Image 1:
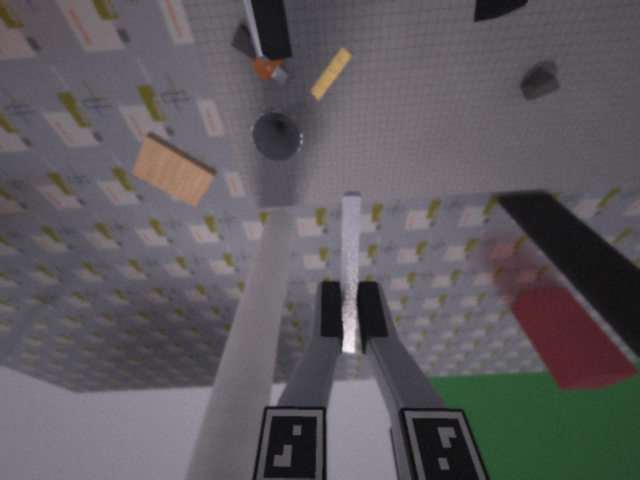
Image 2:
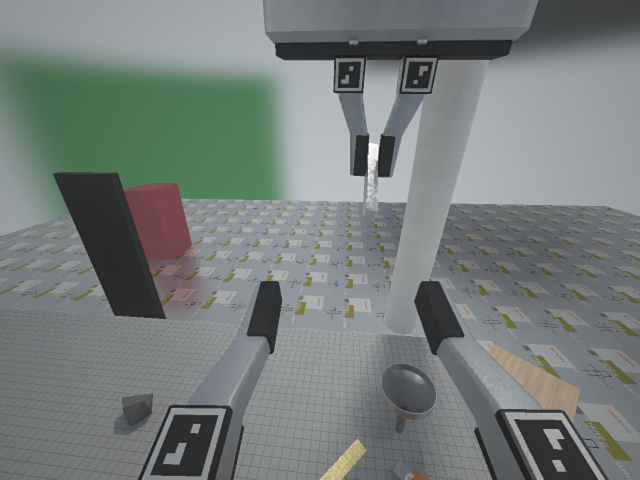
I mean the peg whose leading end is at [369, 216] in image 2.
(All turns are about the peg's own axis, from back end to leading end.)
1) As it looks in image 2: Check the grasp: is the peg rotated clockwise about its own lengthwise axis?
yes
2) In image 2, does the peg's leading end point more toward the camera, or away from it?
toward
